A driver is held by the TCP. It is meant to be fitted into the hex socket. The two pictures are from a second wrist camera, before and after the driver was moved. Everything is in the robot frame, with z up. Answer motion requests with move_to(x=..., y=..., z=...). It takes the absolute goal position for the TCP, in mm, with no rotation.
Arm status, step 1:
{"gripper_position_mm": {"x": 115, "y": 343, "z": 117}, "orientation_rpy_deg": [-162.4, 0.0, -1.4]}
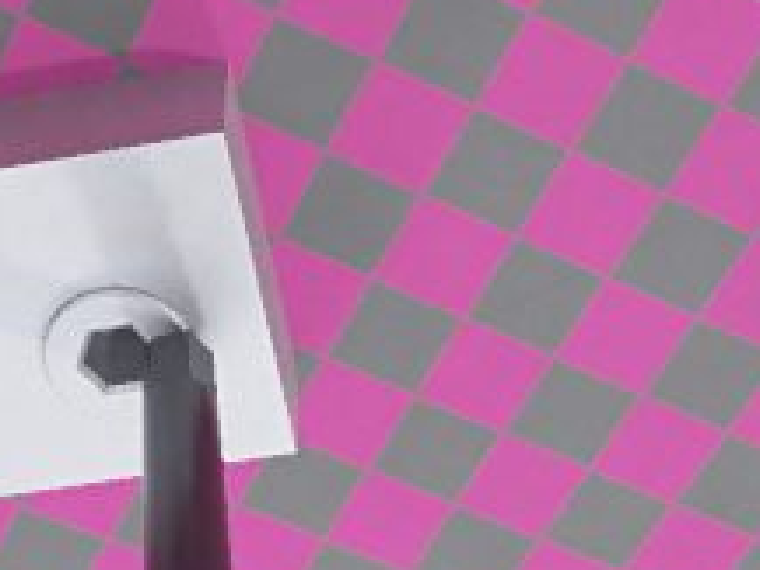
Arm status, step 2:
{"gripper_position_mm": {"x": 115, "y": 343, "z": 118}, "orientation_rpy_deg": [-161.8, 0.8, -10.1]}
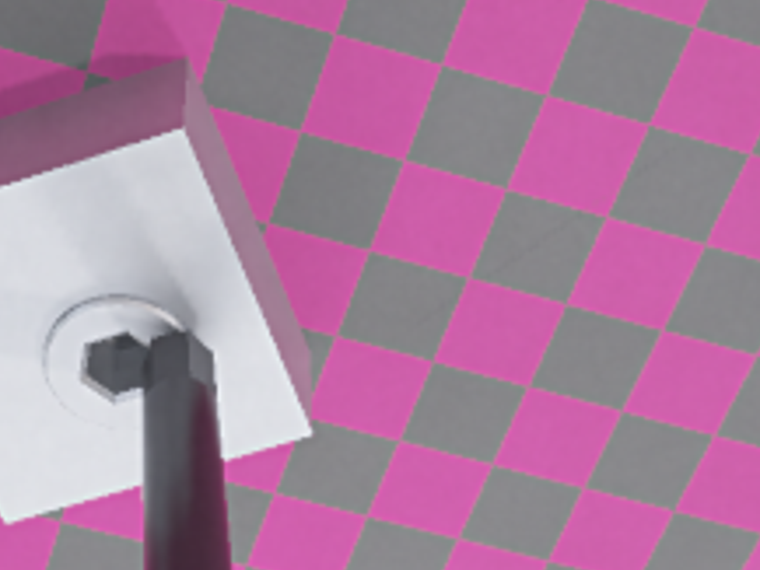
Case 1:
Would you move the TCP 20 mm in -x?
move_to(x=95, y=343, z=118)

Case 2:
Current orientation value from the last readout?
[-161.8, 0.8, -10.1]
